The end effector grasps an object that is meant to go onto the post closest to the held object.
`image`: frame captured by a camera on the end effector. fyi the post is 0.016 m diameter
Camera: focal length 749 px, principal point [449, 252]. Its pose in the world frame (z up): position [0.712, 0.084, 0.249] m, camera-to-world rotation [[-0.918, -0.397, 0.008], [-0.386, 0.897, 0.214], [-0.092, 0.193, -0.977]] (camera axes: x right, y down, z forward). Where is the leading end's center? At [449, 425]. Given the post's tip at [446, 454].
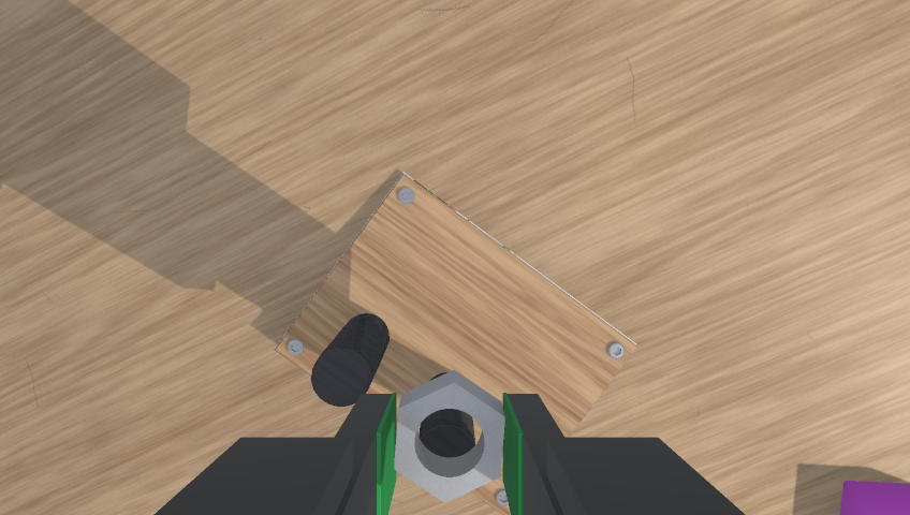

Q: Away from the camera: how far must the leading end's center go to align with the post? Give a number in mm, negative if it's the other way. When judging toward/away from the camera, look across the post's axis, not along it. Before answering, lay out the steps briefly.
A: Leading end at [449, 425], post at [446, 454]
Gap along the axis ≈ 2.4 mm
Pushed straight on, it lands at [449, 423]
Its miss has a component of 31.5 px towards the camera
Scale that way ≈ 3.75 px/mm
Offset = 31.5 / 3.75 = 8.4 mm
Answer: 8.4
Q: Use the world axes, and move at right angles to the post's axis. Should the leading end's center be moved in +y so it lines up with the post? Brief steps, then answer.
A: Move right ≈ -0.8 mm, along [-0.92, -0.37, -0.09]
Move away from the camera ≈ 8.4 mm, along [-0.38, 0.92, 0.12]
y: -0.8 × -0.37 + 8.4 × 0.92 = 8.0 mm
Answer: yes
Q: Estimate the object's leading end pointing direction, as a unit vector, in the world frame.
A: [0.03, 0.15, -0.99]
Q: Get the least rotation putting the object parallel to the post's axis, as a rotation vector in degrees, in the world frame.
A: [0, 0, 0]
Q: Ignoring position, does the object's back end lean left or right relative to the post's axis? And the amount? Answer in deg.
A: 0°
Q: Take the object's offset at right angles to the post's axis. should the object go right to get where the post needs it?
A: no
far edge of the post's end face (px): [445, 481]
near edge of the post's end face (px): [446, 427]
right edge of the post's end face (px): [473, 454]
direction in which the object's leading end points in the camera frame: [0.00, -0.07, 1.00]
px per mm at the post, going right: 3.8
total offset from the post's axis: 8.4 mm
